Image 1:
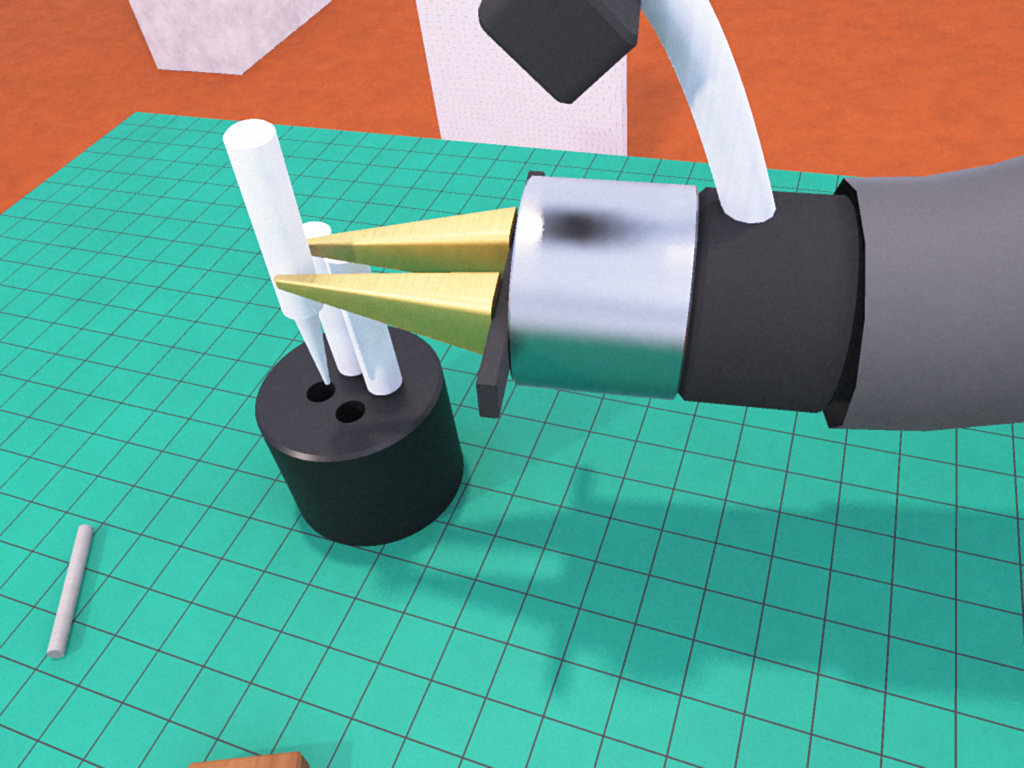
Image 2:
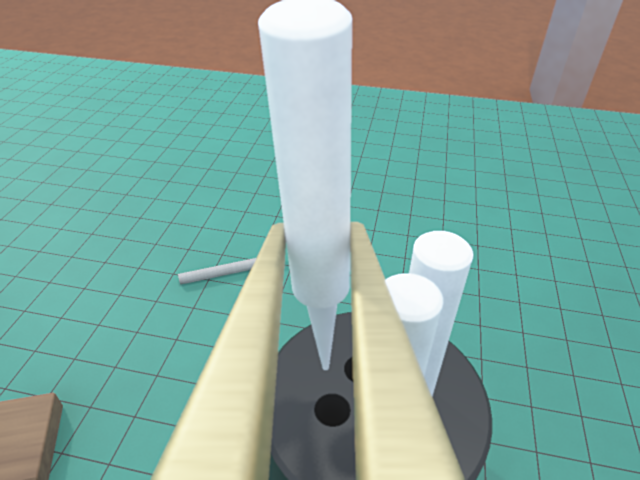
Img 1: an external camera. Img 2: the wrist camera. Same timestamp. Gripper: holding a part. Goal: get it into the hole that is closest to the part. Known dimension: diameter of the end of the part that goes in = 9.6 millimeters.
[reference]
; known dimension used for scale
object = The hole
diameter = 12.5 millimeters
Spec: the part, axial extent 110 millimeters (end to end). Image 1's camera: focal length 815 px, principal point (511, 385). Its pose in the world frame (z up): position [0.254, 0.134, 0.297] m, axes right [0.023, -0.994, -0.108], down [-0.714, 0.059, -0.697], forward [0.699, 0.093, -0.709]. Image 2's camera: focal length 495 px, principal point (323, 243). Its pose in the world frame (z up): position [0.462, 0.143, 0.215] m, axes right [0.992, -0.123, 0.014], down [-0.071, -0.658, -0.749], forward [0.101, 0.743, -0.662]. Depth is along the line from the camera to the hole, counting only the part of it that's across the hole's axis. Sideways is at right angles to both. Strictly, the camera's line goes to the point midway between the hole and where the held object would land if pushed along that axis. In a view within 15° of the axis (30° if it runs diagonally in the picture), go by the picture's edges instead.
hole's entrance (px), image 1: (350, 411)
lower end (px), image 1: (327, 382)
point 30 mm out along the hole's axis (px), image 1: (330, 358)
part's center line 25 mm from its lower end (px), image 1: (313, 337)
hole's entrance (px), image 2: (332, 409)
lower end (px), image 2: (325, 367)
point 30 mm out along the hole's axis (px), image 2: (335, 356)
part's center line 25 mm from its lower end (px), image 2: (323, 321)
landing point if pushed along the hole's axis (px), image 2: (324, 400)
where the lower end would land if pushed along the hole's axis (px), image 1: (340, 416)

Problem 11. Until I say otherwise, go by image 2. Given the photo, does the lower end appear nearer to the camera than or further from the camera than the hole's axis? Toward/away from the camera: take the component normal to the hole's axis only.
further

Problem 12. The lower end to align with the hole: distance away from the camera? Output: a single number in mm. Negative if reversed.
-3.4

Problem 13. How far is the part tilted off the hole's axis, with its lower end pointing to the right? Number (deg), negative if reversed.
3

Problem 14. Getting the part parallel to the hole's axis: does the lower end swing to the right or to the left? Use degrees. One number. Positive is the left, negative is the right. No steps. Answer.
3

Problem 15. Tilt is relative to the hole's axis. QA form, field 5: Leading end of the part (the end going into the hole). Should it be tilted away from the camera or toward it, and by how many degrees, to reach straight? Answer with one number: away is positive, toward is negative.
-5°

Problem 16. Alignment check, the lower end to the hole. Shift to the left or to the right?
right

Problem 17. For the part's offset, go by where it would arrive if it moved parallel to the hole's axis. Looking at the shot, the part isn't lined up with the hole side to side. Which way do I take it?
Right

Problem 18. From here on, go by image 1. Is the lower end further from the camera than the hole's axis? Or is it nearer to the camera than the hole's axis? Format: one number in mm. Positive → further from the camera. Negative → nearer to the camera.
-0.4

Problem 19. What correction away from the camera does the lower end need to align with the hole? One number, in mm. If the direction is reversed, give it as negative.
0.4
